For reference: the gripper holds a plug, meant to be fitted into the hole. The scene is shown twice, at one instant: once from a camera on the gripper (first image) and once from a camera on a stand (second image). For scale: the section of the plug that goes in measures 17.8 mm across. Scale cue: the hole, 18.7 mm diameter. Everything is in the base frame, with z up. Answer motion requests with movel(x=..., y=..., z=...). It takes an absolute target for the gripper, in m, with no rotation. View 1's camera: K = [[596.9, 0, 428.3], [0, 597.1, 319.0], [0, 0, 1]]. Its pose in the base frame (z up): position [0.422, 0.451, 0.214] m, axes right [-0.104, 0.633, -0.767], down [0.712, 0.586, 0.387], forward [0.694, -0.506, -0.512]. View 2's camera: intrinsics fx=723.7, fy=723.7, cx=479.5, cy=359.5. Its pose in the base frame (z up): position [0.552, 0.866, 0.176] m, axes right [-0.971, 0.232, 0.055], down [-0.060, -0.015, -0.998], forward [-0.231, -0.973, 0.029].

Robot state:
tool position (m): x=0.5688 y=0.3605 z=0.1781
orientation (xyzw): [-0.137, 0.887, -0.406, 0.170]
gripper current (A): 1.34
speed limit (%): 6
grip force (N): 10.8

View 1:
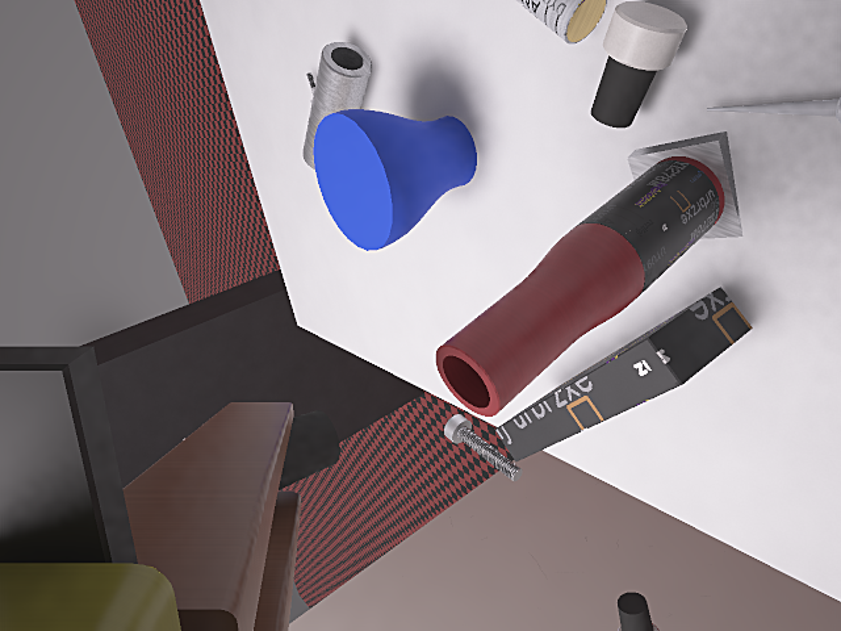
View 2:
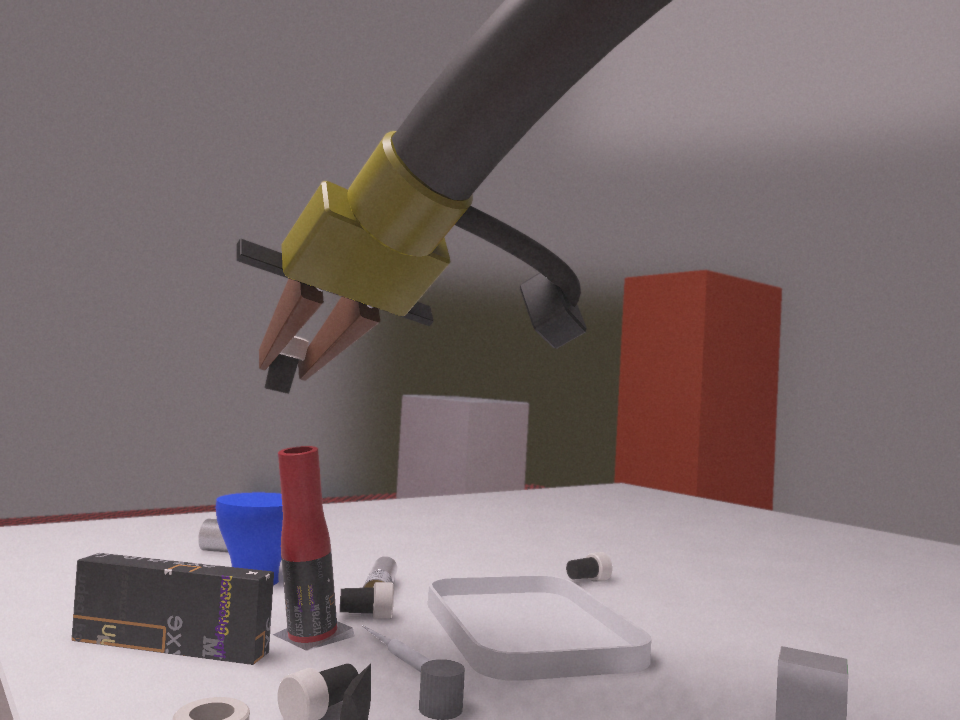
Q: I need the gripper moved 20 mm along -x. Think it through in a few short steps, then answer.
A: Now at x=0.5688 y=0.3605 z=0.1781
Move by x=-0.0200 y=0.0000 z=0.0000
x: 0.5688 - 0.0200 = 0.5488
y: 0.3605 + 0.0000 = 0.3605
z: 0.1781 + 0.0000 = 0.1781
Answer: movel(x=0.5488, y=0.3605, z=0.1781)

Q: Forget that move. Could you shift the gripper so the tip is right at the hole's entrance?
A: movel(x=0.5524, y=0.3774, z=0.1409)
